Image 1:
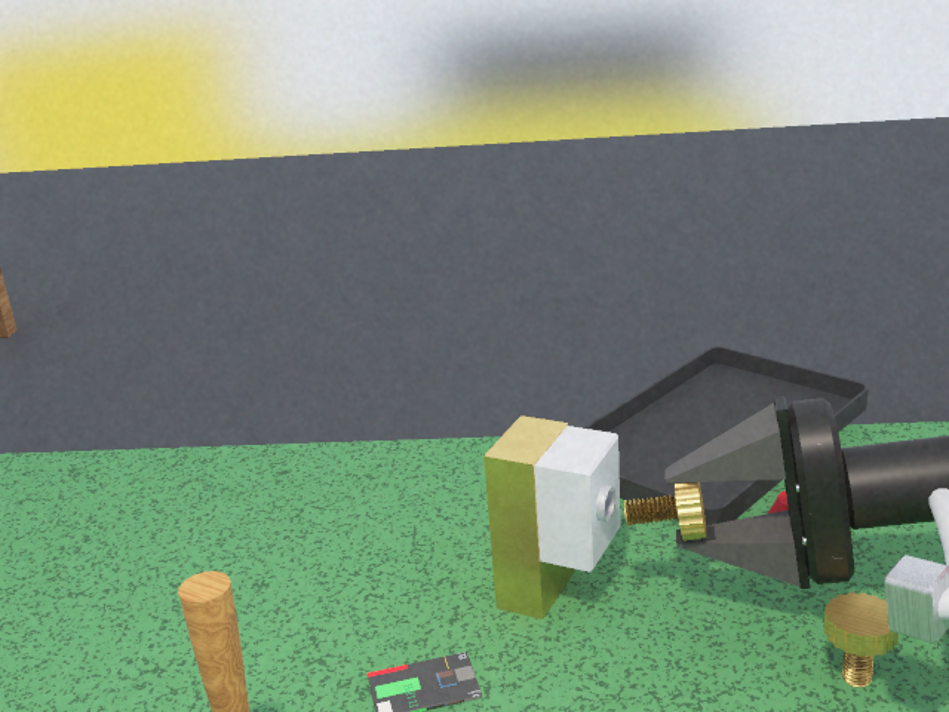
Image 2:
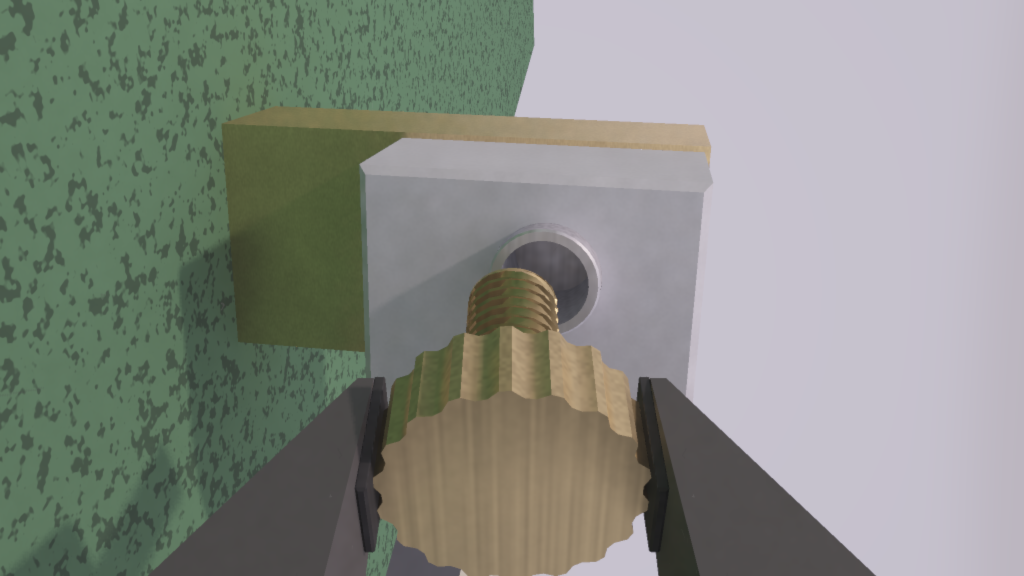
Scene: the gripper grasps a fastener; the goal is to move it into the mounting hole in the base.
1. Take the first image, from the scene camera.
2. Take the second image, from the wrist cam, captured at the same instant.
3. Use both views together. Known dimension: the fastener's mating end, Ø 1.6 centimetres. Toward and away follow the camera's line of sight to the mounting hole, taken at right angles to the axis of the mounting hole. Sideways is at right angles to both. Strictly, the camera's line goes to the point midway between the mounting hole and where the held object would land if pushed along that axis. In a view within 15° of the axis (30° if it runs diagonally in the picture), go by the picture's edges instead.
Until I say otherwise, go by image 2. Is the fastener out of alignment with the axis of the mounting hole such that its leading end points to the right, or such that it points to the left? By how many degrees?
14 deg left
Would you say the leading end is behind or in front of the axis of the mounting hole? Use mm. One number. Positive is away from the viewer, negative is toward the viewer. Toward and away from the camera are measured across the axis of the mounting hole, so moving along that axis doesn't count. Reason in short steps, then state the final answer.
Image 2: leading end at (512, 302), mounting hole at (543, 284)
Image 1: leading end at (626, 513), mounting hole at (609, 504)
Let g be the gap along the axis, d the offset away from image 2's camera, and s the offset to the right in image 2
s ≈ -4.0 mm
In image 2 it looks 4.9 mm out along the axis: 0.33 g + 0.94 d + 0.03 s = 4.9
In image 1 it looks 10.1 mm out along the axis: 0.95 g + 0.29 d - 0.07 s = 10.1
Solving: g = 9.8 mm, d = 1.9 mm
So: 1.9
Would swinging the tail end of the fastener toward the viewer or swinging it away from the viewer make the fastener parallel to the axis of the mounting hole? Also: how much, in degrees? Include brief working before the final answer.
Leading end at (512, 302)
30 mm back along its center line: (512, 422)
If it were straight, that would be at (481, 368)
The difference has a component of 42.6 px away from the viewer
At about 6.07 px/mm, that's 42.6 / 6.07 = 7.0 mm
Its tail end leans asin(7.0 / 30) = 13° that way, so its leading end points toward the viewer
So: 13 deg toward
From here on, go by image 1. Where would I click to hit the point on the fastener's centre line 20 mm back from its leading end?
(660, 509)
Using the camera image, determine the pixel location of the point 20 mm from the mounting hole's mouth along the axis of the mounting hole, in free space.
(642, 510)
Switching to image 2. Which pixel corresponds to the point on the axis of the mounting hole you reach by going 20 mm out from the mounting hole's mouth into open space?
(529, 321)
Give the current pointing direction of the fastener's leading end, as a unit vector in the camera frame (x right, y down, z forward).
[0.00, -0.59, 0.81]
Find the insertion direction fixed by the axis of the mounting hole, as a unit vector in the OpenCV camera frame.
[0.15, -0.31, 0.94]
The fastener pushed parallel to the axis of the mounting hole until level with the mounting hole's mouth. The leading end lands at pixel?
(519, 285)
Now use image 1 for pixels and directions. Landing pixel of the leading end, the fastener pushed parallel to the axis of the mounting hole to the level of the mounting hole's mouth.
(610, 510)
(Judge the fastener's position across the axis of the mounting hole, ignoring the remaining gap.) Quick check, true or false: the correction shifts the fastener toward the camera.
True
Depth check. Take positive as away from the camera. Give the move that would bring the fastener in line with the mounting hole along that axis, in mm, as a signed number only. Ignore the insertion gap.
-2.9
